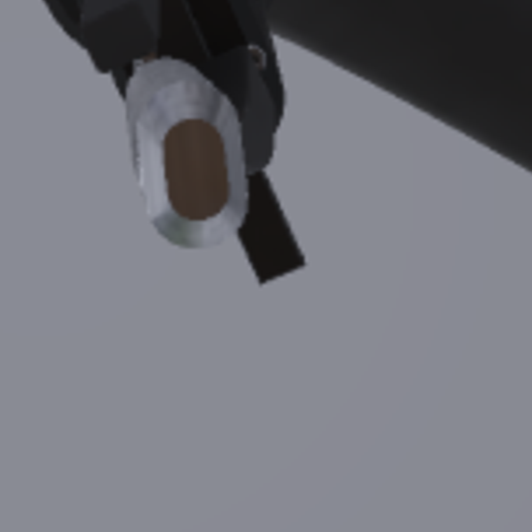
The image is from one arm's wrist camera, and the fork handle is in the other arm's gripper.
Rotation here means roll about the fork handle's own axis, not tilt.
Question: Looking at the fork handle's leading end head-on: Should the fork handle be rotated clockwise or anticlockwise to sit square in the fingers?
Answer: Anticlockwise

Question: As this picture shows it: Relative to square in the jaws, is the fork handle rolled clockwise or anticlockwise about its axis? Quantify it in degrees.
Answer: Clockwise, 18°

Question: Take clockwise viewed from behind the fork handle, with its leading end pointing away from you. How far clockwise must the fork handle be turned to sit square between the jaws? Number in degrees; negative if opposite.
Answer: 18

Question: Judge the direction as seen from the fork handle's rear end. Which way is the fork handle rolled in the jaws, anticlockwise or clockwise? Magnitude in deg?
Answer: Anticlockwise, 18°

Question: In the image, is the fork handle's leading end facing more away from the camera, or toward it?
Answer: Toward
